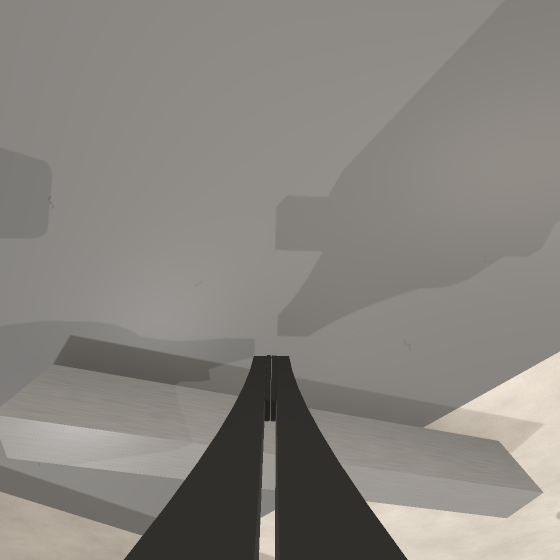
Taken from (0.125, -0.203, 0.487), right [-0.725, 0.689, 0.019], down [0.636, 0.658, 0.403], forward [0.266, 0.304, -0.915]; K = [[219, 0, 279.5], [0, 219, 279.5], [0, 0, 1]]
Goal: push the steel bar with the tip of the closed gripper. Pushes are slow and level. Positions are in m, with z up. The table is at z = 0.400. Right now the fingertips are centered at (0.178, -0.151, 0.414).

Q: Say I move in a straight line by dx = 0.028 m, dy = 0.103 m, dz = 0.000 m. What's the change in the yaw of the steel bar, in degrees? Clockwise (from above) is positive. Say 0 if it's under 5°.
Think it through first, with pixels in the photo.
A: The push goes from (271, 364) to (355, 478).
In the photo, it goes mostly down.
The center of mass is at (299, 447).
The push's line passes right of the center of mass.
Pushing down, right of the center of mass, turns it clockwise.
Answer: 11
